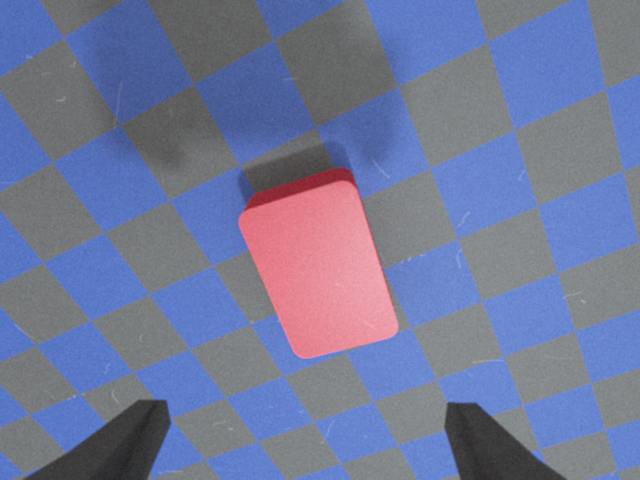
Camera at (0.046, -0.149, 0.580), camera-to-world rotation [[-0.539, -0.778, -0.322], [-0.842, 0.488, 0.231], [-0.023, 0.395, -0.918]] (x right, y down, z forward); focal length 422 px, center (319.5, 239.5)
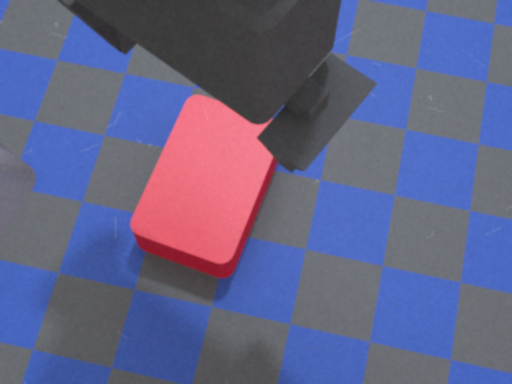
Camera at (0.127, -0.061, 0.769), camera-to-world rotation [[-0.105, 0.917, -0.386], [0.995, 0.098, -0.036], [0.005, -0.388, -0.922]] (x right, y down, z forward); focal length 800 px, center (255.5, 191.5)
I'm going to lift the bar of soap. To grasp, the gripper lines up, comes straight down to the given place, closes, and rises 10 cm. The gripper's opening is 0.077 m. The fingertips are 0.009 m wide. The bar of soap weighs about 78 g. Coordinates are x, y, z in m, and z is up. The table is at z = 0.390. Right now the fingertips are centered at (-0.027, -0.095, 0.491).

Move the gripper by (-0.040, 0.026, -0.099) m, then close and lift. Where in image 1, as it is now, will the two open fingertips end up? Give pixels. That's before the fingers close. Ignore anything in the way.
(245, 337) and (388, 338)

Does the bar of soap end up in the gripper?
No

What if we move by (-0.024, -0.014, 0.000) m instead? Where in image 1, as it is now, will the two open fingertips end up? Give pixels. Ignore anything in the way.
(260, 445) and (527, 448)

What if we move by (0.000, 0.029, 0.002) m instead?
(91, 455) and (353, 458)

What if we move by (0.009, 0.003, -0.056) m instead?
(197, 291) and (391, 291)

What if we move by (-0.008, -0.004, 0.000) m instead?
(200, 424) and (472, 427)

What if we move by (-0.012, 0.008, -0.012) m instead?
(187, 417) and (428, 419)
